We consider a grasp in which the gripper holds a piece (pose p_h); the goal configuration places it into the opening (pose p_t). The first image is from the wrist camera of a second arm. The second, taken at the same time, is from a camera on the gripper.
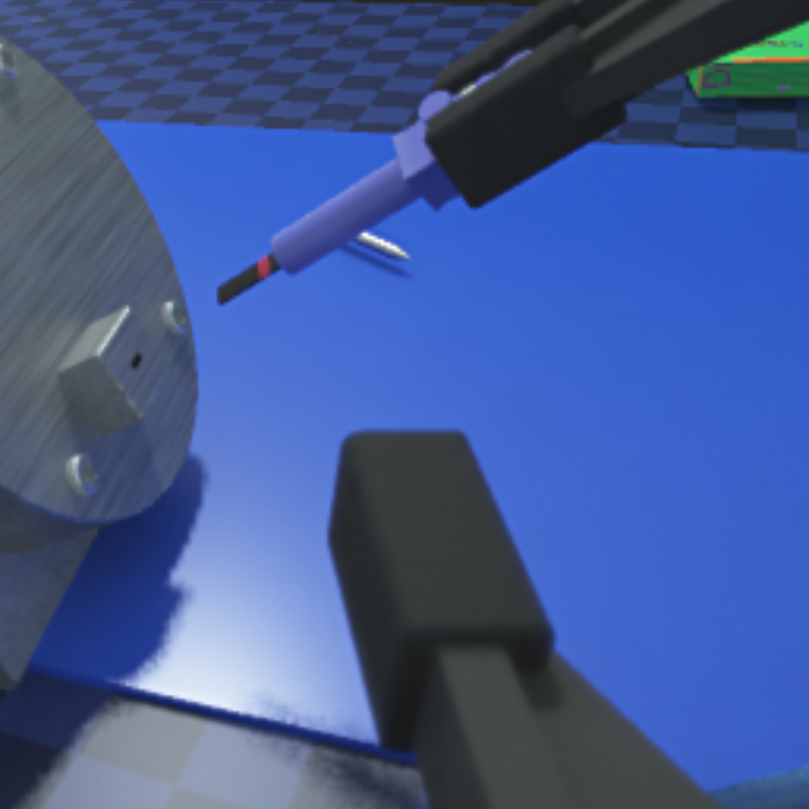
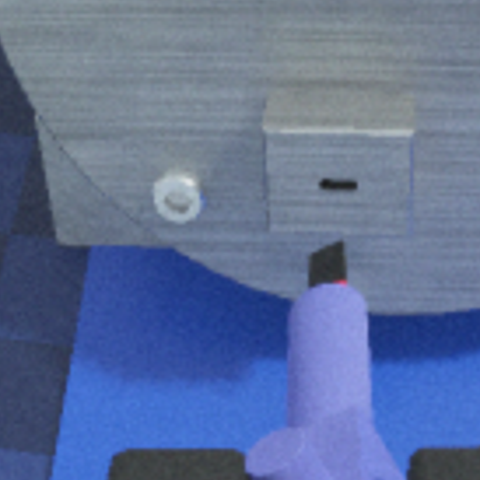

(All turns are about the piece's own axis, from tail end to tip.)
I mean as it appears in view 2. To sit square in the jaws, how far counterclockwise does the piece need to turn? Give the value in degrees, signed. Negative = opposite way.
-26
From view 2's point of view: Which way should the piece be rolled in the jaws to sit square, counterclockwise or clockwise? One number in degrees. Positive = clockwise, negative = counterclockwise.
26
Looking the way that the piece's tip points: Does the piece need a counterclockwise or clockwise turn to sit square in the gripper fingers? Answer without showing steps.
clockwise
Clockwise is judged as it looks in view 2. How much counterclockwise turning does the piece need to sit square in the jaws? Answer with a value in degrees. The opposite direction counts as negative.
-26
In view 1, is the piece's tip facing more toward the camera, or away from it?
away
